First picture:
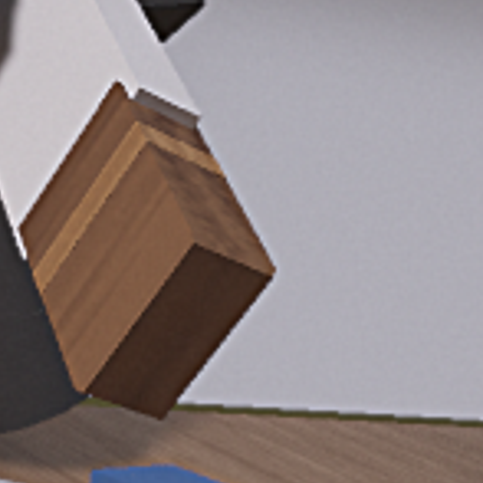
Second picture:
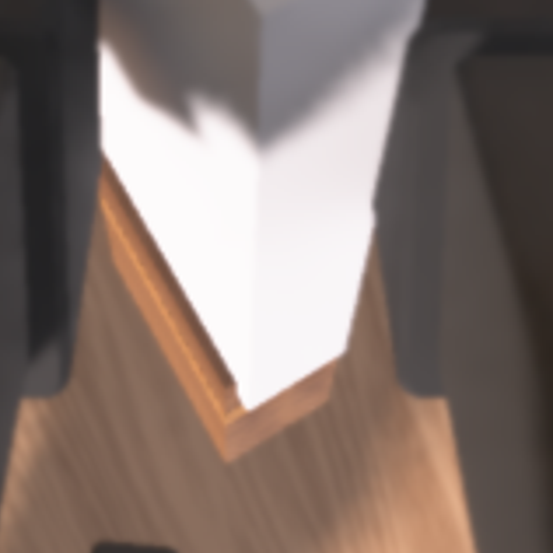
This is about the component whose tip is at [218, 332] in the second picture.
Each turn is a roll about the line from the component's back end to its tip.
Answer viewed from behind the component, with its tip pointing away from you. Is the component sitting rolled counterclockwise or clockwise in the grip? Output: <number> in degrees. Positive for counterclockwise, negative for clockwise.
31
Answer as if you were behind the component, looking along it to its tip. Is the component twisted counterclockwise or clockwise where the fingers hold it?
counterclockwise
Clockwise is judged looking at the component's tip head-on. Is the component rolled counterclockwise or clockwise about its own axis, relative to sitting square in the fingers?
clockwise
